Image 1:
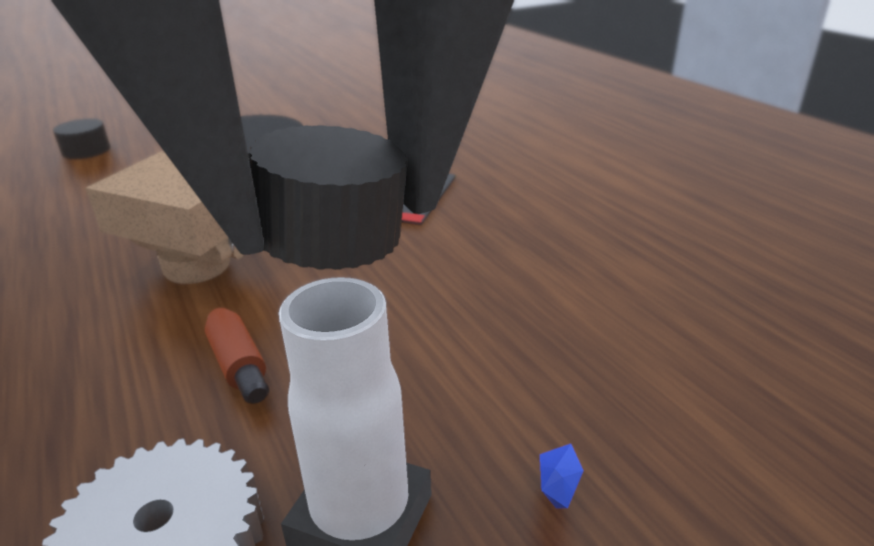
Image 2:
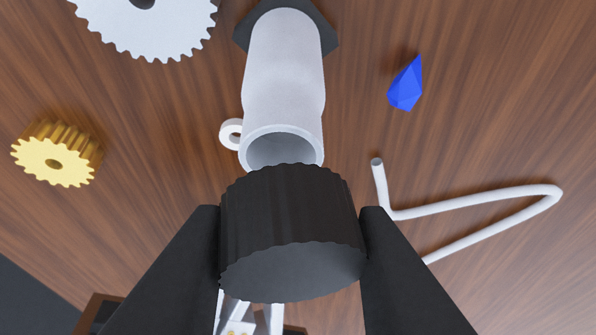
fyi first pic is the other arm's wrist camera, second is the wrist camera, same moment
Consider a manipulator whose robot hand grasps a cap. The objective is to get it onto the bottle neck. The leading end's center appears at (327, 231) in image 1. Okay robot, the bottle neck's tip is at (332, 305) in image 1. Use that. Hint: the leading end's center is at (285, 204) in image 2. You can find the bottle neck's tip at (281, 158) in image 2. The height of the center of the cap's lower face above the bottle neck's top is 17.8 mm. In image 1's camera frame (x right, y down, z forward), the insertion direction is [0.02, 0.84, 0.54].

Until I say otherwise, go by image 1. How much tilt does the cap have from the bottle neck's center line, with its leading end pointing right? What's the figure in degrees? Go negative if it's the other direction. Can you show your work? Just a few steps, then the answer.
Leading end at (327, 231)
10 mm back along its center line: (328, 189)
If it were straight, that would be at (322, 189)
The difference has a component of 6.6 px right
At about 4.85 px/mm, that's 6.6 / 4.85 = 1.4 mm
Its back end leans asin(1.4 / 10) = 8° that way, so its leading end points left
=> -8

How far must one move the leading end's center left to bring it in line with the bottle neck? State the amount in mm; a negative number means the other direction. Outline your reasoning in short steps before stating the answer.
Leading end at (327, 231), bottle neck at (332, 305)
Gap along the axis ≈ 17.8 mm
Pushed straight on, it lands at (336, 298)
Its miss has a component of 4.8 px right
Scale that way ≈ 4.4 px/mm
Offset = 4.8 / 4.4 = 1.1 mm
=> +1.1

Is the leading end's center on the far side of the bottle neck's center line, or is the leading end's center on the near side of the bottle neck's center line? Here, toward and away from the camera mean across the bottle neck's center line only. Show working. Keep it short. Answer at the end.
Image 1: leading end at (327, 231), bottle neck at (332, 305)
Image 2: leading end at (285, 204), bottle neck at (281, 158)
Let g be the gap along the axis, d the offset away from image 1's camera, and s the offset to the right in image 1
s ≈ 1.1 mm
In image 1 it looks 16.1 mm out along the axis: 0.82 g + 0.57 d = 16.1
In image 2 it looks 11.2 mm out along the axis: 0.72 g - 0.68 d + 0.14 s = 11.2
Solving: g = 17.8 mm, d = 2.6 mm
=> far side

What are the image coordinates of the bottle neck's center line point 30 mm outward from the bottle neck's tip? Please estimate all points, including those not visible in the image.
(316, 184)

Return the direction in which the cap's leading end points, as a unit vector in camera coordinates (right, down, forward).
[-0.12, 0.84, 0.53]

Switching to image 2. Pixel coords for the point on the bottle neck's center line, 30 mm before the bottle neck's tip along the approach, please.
(277, 255)

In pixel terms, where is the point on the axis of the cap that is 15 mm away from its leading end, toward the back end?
(293, 263)

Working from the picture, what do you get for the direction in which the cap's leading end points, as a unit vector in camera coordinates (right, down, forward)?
[-0.13, -0.77, 0.62]

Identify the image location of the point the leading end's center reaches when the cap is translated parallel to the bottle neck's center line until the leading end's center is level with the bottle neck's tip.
(287, 152)
